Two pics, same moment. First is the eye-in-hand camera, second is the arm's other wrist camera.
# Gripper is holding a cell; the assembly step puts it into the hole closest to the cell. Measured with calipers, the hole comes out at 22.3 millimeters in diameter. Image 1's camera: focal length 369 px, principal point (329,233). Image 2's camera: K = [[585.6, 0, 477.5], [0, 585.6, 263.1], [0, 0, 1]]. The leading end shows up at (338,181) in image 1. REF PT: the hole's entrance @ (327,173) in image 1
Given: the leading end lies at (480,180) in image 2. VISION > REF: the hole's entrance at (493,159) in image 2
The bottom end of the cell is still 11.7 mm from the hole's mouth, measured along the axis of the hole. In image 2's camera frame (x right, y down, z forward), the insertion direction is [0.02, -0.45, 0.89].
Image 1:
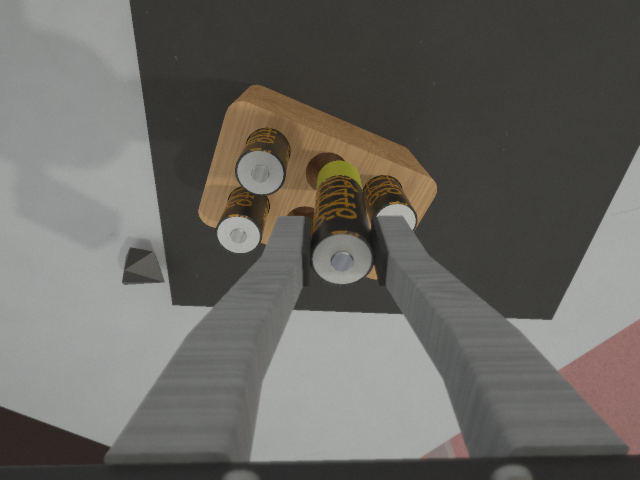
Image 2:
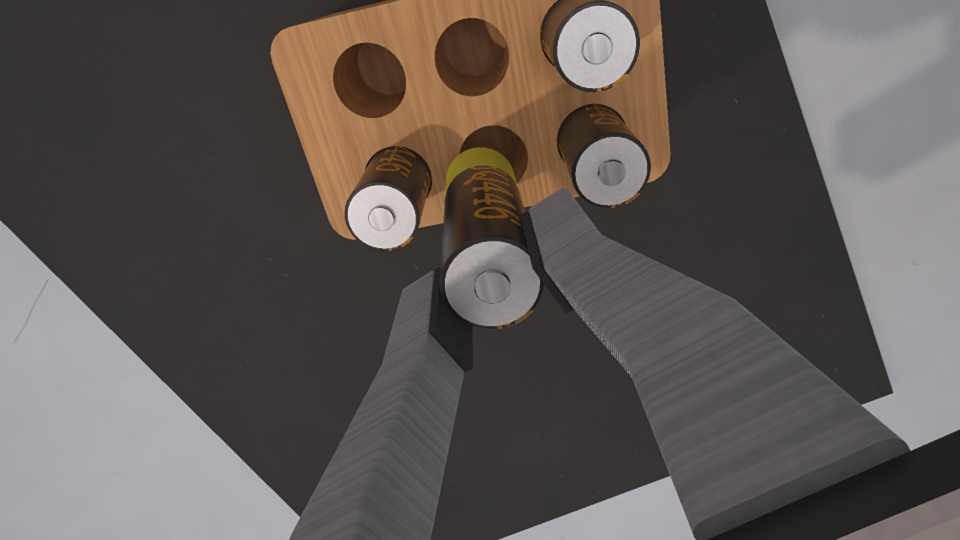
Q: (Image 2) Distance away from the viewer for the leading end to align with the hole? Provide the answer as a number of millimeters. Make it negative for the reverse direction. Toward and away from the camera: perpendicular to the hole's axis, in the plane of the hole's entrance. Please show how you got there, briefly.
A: Image 2: leading end at (480,180), hole at (493,159)
Image 1: leading end at (338,181), hole at (327,173)
Let g be the gap along the axis, d the offset away from image 2's camera, and s the offset to the right in image 2
s ≈ -4.0 mm
In image 2 it looks 6.3 mm out along the axis: 0.29 g + 0.96 d + 0.03 s = 6.3
In image 1 it looks 4.4 mm out along the axis: 0.34 g - 0.69 d - 0.64 s = 4.4
Solving: g = 11.8 mm, d = 3.1 mm
Answer: -3.1
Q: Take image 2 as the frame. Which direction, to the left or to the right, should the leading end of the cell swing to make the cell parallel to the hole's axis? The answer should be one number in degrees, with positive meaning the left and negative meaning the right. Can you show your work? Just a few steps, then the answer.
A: Leading end at (480,180)
50 mm back along its center line: (487,245)
If it were straight, that would be at (477,251)
The difference has a component of 10.4 px to the right
At about 4.35 px/mm, that's 10.4 / 4.35 = 2.4 mm
Its rear end leans asin(2.4 / 50) = 3° that way, so its leading end points to the left
Answer: -3
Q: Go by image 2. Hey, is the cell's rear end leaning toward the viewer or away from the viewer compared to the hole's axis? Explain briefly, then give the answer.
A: If it were straight, the cell would be seen about 19° from end-on
It's seen about 17° from end-on
Its rear end leans 19 - 17 = 2° toward the viewer, so its leading end points away from the viewer
Answer: toward
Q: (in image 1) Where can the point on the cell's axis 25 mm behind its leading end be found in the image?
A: (339,202)
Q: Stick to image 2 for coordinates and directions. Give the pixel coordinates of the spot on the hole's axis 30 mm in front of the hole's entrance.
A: (493,191)
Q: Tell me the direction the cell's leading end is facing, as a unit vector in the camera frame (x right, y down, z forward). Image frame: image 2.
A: [-0.03, -0.42, 0.91]
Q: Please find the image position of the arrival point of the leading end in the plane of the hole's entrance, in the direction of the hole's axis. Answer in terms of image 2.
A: (480,169)
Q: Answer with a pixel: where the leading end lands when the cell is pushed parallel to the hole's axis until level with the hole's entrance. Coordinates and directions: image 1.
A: (337,172)
